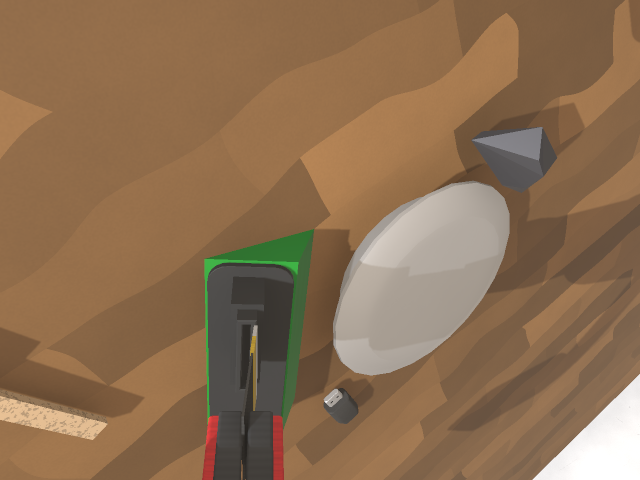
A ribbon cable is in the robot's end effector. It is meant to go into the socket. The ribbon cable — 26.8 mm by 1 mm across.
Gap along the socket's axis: 0.0096 m
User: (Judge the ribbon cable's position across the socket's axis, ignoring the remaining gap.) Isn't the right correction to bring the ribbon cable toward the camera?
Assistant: No
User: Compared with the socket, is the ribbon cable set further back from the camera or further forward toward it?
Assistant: Further forward
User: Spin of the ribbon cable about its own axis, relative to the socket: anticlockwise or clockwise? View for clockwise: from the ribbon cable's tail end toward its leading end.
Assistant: Anticlockwise
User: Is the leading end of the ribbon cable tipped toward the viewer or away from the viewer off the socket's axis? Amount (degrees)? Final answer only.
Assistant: 0°
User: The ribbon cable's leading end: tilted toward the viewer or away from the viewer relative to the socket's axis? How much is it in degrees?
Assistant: 0°
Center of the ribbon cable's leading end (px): (255, 360)
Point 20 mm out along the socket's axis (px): (242, 413)
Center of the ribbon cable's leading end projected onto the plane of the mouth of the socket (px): (256, 336)
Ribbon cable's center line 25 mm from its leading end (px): (245, 437)
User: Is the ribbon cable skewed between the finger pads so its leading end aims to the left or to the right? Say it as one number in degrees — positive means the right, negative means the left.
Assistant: 5
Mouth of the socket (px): (245, 359)
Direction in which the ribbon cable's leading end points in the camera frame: [0.00, -0.55, 0.84]
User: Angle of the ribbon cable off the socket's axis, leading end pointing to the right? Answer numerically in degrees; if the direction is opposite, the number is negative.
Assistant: 5
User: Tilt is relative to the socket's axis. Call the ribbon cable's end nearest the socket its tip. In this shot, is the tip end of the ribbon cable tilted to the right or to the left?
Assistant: It's tilted to the right.
